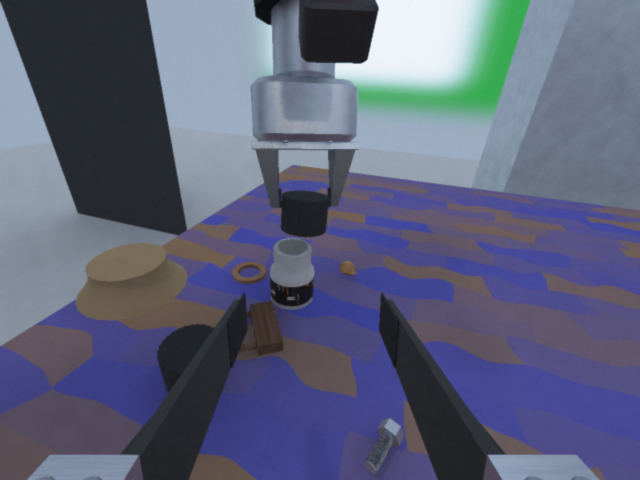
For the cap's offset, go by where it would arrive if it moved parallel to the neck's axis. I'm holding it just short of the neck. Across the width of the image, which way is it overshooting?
To the right.

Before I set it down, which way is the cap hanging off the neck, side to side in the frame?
Right

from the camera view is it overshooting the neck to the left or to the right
to the right

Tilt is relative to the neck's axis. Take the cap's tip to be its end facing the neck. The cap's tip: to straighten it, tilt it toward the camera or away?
Away, by 7°.
